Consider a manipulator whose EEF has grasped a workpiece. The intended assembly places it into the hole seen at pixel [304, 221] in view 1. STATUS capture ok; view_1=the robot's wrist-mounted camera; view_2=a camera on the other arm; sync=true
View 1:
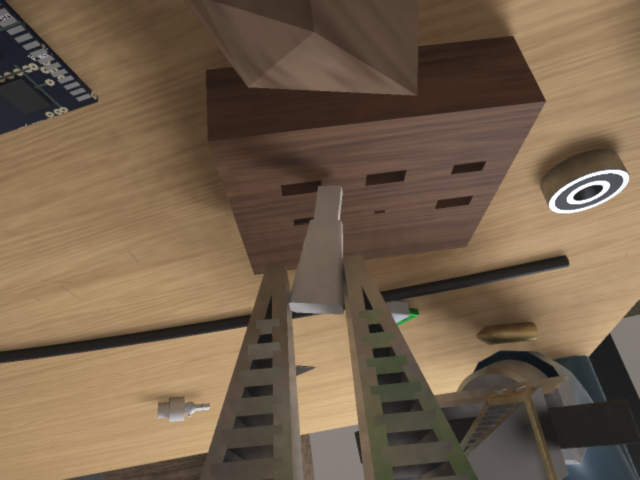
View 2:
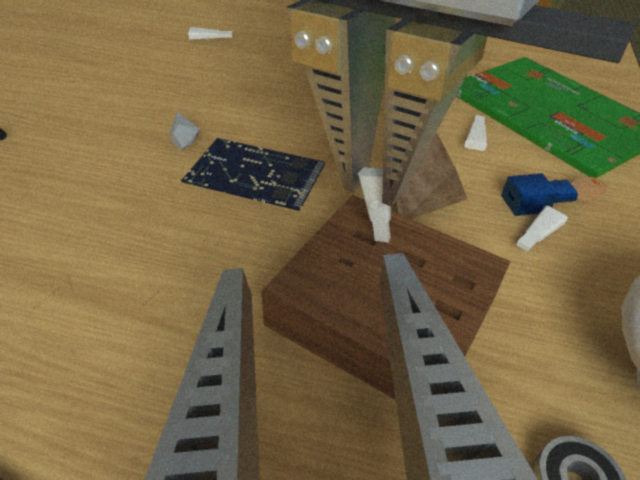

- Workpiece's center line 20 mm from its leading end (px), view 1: (322,255)
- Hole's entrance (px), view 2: (346,261)
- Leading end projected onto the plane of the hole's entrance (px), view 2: (382,243)
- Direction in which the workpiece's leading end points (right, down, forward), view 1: [0.11, -0.87, 0.48]
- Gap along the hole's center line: 2 mm
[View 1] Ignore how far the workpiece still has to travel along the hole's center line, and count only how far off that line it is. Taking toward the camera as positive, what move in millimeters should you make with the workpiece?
-18 mm
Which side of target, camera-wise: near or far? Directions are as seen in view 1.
Near.
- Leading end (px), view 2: (382,239)
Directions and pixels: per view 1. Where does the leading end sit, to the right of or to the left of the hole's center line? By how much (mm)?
Right, 9 mm
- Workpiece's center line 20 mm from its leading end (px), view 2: (378,201)
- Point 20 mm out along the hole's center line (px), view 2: (349,226)
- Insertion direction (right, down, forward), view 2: [-0.03, 0.71, 0.70]
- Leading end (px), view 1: (330,188)
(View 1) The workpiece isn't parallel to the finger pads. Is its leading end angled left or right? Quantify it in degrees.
Right, 11°
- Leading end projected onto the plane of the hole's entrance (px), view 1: (329,182)
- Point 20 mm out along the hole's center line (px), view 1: (313,282)
